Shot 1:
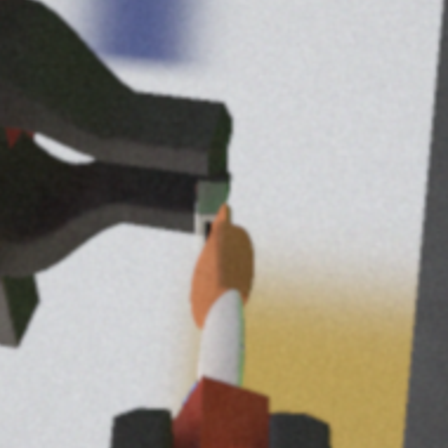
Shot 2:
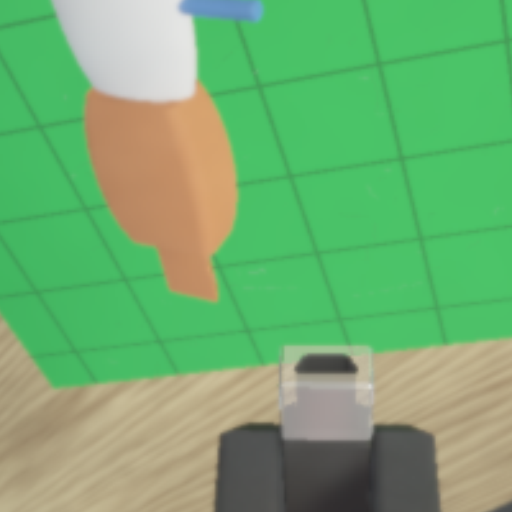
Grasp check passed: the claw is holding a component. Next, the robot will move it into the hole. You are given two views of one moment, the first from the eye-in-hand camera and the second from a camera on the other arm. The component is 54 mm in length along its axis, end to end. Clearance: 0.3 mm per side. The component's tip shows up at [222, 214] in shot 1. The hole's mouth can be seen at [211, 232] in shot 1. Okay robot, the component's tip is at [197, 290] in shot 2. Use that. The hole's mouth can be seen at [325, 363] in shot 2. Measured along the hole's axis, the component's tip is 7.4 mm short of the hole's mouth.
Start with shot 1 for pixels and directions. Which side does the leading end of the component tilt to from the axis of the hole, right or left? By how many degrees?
0°
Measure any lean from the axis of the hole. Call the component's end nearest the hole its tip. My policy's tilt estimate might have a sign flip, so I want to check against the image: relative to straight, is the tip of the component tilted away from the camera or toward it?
The tip is tilted away from the camera.
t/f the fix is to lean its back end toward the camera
false
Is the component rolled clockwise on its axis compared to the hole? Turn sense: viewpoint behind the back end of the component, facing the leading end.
Yes
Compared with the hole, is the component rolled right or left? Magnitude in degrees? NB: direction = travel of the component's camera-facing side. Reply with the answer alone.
Right, 23°
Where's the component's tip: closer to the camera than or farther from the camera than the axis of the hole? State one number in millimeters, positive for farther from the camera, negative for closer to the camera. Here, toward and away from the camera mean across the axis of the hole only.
-11.3
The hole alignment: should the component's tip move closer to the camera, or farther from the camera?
Farther
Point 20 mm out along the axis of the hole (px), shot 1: [207, 328]
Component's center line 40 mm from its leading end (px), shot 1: [220, 432]
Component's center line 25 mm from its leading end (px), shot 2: [127, 36]
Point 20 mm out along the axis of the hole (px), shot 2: [324, 189]
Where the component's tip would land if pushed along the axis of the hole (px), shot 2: [204, 348]
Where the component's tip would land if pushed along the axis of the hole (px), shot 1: [223, 181]
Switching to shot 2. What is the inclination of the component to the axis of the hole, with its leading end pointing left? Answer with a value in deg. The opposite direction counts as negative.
-6
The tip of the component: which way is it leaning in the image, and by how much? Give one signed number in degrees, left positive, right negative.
-6°
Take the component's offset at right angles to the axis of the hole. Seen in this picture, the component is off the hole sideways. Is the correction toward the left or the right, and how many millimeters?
Toward the right, 11.1 mm
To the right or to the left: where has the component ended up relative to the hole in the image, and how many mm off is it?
To the left, 11.1 mm
